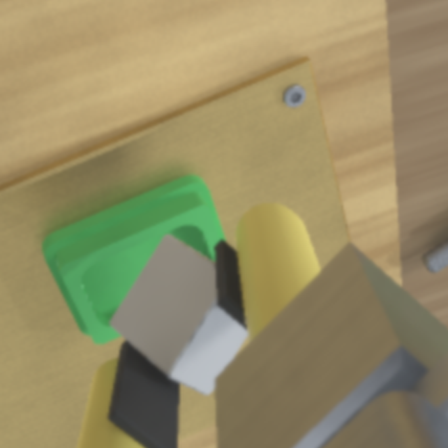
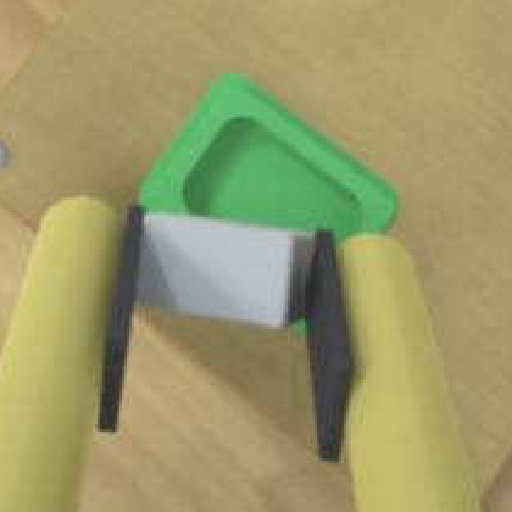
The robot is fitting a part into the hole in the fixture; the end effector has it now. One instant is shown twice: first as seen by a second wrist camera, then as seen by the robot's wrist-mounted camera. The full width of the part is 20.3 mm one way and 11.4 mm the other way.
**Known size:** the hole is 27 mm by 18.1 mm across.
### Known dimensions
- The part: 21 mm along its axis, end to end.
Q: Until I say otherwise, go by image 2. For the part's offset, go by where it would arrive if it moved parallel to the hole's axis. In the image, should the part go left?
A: No
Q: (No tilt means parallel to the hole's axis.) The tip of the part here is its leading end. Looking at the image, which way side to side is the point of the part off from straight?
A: Right
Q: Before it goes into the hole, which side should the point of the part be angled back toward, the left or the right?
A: It should be angled back toward the left.
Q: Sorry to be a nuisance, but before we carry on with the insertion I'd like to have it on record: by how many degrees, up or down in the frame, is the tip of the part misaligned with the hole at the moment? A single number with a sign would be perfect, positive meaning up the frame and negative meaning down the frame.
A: -7°
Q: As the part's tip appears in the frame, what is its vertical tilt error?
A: Tip tilted down
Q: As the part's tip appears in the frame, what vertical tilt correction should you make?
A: Tip tilted up
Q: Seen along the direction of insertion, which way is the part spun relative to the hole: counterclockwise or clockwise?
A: It's spun counterclockwise.
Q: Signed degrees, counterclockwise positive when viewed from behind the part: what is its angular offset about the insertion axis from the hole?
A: +30
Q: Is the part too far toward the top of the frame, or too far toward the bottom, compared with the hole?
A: Too far toward the bottom
